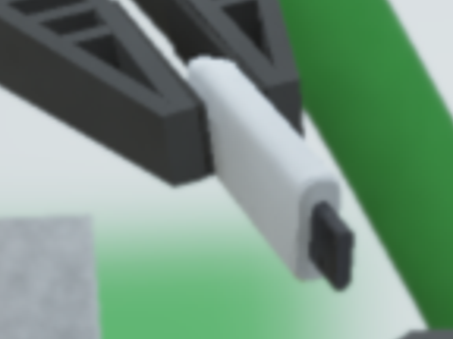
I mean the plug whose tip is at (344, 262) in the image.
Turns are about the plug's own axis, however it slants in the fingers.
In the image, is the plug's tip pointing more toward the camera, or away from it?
Toward
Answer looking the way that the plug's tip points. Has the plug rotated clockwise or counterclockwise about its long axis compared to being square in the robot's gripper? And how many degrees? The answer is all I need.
Counterclockwise, 8°
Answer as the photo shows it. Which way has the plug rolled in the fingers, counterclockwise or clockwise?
Clockwise
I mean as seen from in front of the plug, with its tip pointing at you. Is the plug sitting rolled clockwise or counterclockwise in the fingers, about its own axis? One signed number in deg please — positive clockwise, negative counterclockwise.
8
